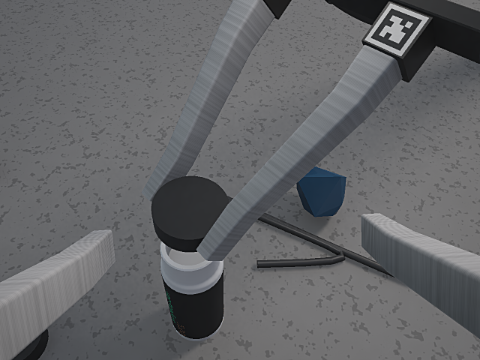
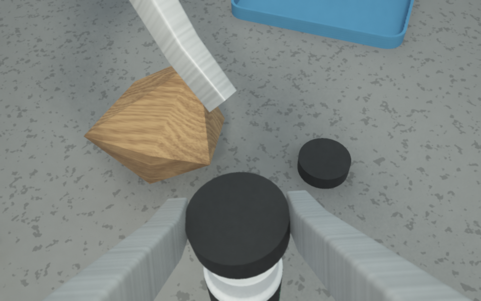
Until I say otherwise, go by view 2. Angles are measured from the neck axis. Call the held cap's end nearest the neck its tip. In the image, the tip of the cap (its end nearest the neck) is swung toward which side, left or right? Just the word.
right
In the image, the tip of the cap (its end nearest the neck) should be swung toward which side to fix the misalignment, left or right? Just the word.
left
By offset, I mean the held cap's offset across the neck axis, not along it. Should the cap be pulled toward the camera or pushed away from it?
pushed
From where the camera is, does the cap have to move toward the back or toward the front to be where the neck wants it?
back
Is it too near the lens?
Yes
